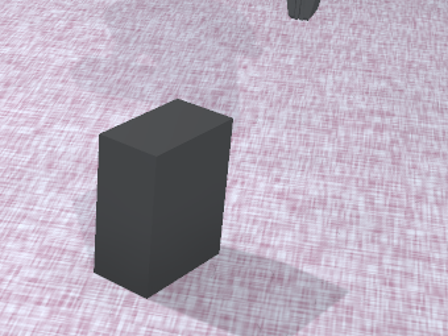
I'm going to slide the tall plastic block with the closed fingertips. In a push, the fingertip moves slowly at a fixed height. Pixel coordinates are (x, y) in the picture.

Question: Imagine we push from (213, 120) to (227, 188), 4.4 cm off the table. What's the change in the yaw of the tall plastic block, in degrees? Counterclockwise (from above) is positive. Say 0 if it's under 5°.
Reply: -39

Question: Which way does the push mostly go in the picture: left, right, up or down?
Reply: down
